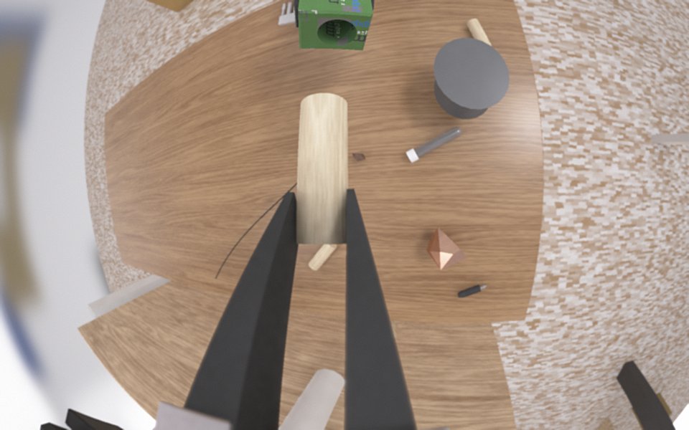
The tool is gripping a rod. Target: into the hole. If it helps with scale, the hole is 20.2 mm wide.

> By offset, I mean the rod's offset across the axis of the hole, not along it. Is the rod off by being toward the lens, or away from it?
Toward the lens, 1.7 mm.

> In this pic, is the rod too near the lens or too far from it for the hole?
Too near

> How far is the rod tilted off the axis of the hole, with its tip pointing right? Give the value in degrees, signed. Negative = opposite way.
1
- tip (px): [324, 105]
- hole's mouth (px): [337, 33]
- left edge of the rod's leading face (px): [301, 105]
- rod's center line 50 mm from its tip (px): [322, 224]
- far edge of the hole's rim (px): [336, 45]
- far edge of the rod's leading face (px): [324, 115]
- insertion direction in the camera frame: [-0.03, -0.99, 0.10]
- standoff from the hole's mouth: 46.4 mm
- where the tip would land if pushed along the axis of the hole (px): [324, 31]
